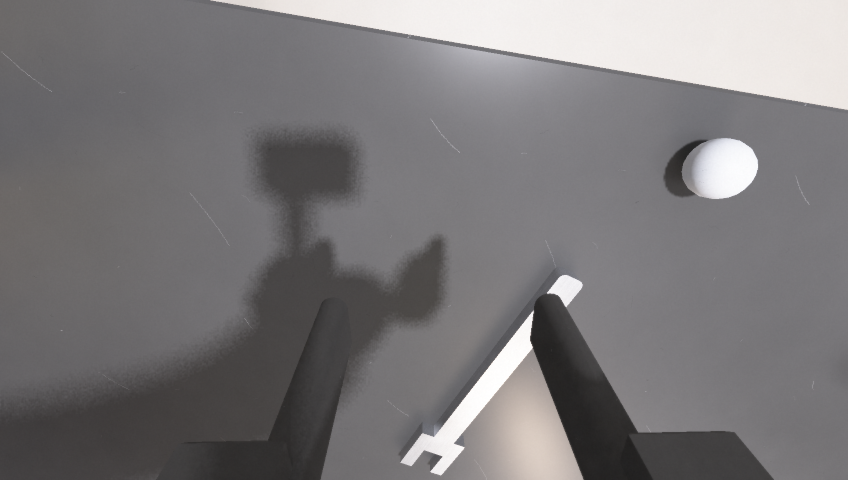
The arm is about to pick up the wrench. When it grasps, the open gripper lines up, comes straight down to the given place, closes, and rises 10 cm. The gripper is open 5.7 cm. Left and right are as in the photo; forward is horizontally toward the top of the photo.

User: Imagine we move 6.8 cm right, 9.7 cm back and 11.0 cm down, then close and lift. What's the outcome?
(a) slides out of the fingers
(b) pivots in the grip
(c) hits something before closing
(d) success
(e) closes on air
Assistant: e

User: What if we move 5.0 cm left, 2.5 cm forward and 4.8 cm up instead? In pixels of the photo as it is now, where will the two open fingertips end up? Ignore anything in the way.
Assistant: (0, 386) and (333, 380)

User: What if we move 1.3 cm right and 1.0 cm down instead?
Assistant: (393, 304) and (561, 301)

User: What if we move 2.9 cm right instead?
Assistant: (444, 322) and (624, 319)

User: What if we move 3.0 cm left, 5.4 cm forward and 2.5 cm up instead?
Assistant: (147, 184) and (445, 179)

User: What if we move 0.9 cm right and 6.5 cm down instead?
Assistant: (392, 234) and (513, 232)

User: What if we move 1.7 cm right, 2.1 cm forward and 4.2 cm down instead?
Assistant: (407, 210) and (553, 208)

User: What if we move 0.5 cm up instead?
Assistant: (347, 334) and (536, 330)
